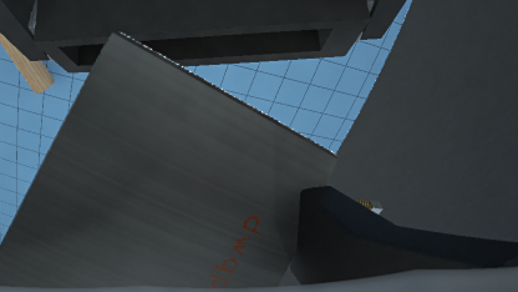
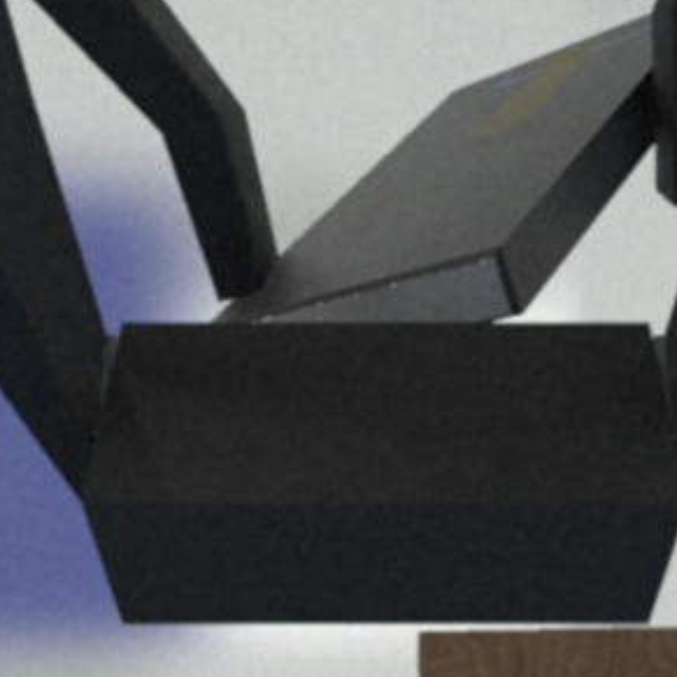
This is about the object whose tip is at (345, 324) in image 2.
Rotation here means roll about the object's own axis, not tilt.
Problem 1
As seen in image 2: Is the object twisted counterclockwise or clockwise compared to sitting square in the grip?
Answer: counterclockwise
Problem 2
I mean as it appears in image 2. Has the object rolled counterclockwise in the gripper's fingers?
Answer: yes
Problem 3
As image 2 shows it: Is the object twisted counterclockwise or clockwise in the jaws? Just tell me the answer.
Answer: counterclockwise
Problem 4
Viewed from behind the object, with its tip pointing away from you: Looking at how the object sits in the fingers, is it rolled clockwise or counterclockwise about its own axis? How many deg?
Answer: clockwise, 14°
